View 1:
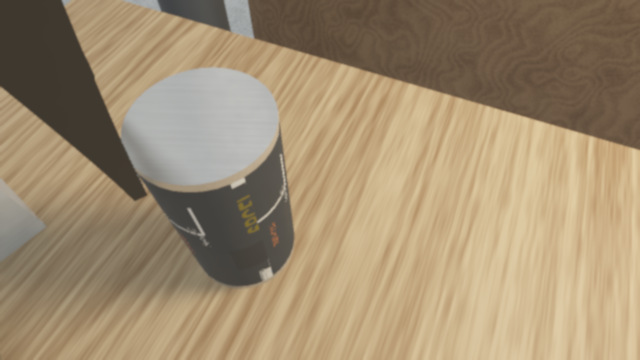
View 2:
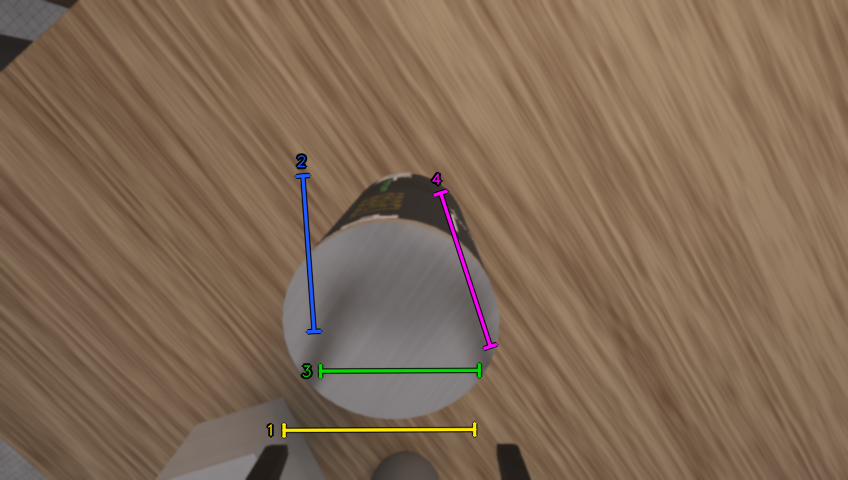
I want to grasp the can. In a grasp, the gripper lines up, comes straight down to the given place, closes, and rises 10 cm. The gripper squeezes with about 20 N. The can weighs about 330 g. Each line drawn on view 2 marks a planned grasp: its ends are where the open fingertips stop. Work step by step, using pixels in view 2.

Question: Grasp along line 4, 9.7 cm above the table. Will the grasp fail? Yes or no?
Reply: Open fingertips: [440, 193] and [490, 346]
Way in: clear.
The fingers overlap it by 2.5 cm from their tips.
They meet a corner or a slope.
That's too steep for friction to hold.
Answer: Yes
